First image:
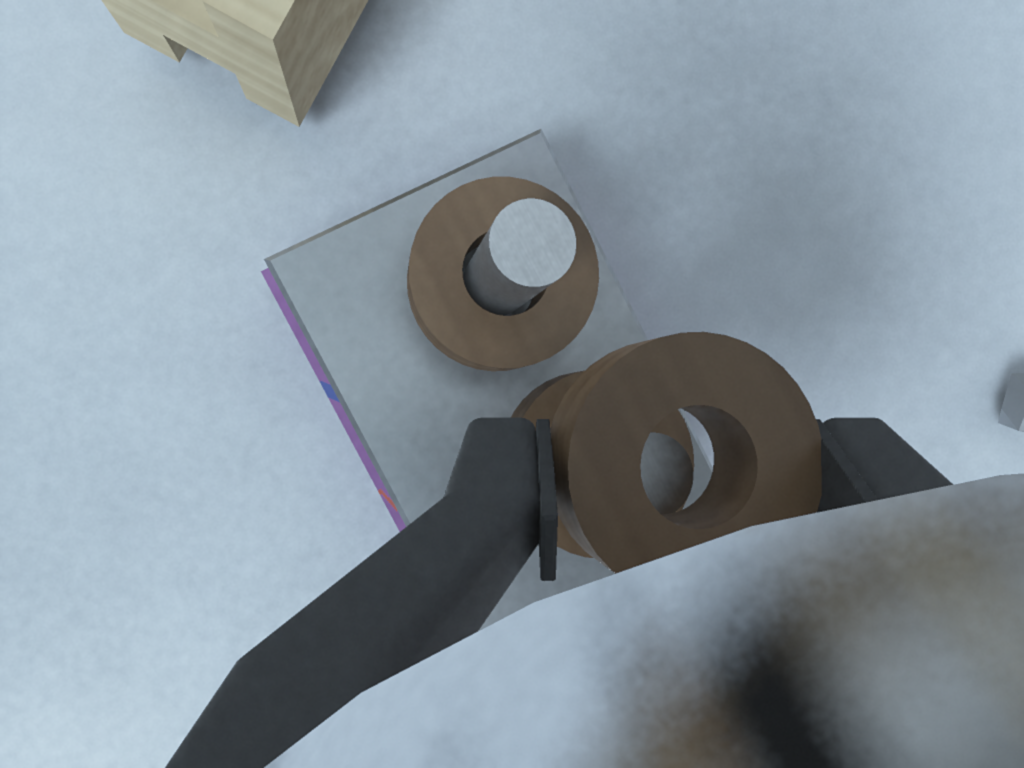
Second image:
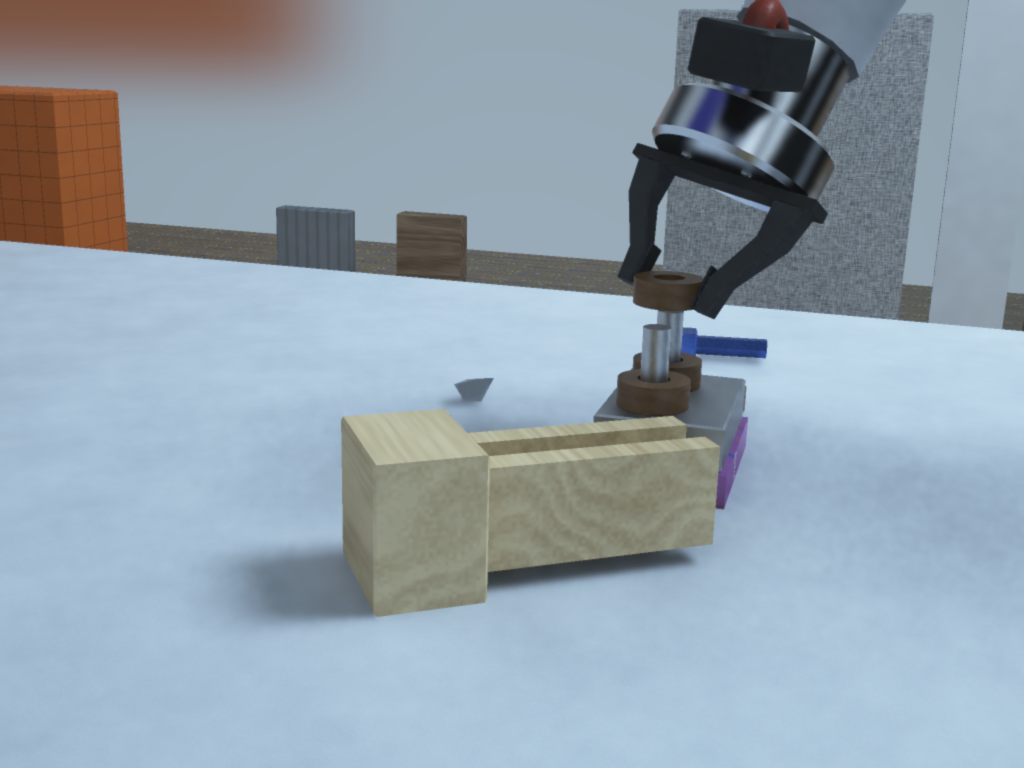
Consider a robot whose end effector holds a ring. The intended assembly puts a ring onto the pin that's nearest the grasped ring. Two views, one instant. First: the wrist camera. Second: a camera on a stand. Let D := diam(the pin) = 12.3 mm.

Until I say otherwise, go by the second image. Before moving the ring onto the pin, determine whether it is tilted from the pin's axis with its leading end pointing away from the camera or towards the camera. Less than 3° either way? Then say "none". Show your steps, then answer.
If it were straight, the ring would be seen about 78° from end-on
It's seen about 78° from end-on
Its rear end leans 78 - 78 = 0°
Final answer: none
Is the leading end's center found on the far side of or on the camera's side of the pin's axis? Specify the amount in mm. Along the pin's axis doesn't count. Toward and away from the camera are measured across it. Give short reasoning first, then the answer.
The second image: leading end at (667,303), pin at (670,310)
The first image: leading end at (662,459), pin at (652,476)
Let g be the gap along the axis, d the offset away from the second image's camera, and s the offset to the right in the second image
s ≈ -1.6 mm
In the second image it looks 3.1 mm out along the axis: 0.98 g + 0.21 d = 3.1
In the first image it looks 0.7 mm out along the axis: 0.35 g + 0.73 d - 0.58 s = 0.7
Solving: g = 3.6 mm, d = -2.0 mm
Final answer: 2.0 mm to the camera's side
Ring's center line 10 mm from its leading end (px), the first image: (691,465)
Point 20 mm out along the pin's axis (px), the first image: (712,492)
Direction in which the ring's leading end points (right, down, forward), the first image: [-0.17, 0.03, 0.99]
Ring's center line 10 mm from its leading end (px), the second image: (668,282)
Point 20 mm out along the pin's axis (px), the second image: (673,268)
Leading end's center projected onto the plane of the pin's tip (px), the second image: (667,311)
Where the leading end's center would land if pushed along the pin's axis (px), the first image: (653,457)
